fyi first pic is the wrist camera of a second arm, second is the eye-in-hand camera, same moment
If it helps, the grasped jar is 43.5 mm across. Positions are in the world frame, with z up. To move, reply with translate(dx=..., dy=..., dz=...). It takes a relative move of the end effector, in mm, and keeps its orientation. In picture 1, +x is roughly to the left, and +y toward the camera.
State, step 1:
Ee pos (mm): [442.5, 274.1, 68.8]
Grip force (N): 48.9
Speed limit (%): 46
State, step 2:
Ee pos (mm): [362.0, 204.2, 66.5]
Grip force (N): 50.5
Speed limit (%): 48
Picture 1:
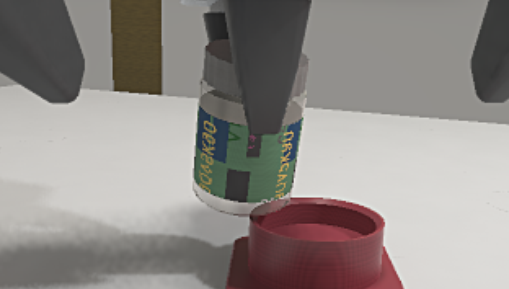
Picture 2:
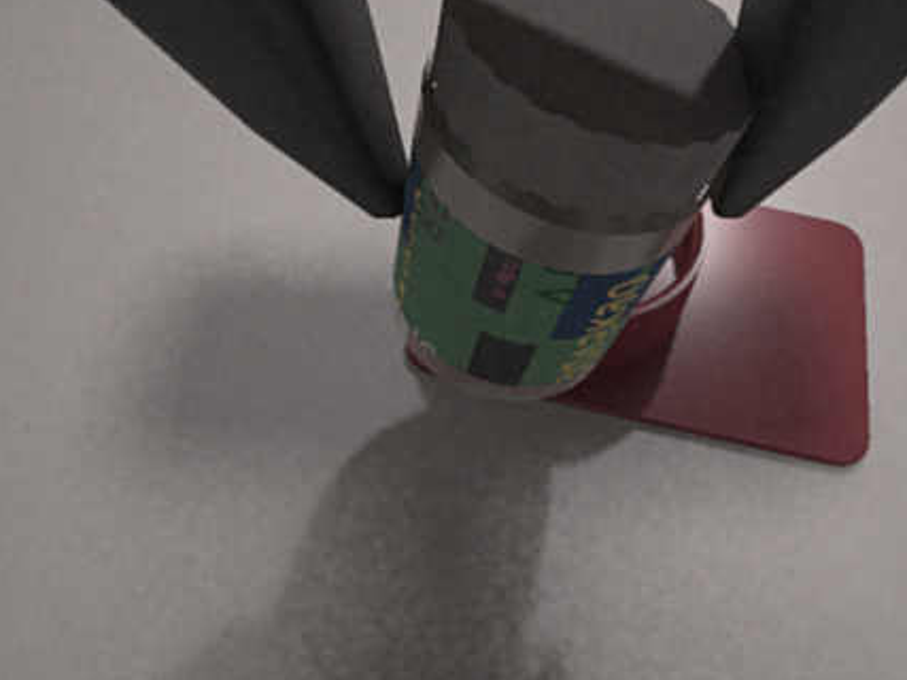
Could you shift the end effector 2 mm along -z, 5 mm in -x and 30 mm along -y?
translate(dx=-5.0, dy=-30.0, dz=-2.0)

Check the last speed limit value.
48%
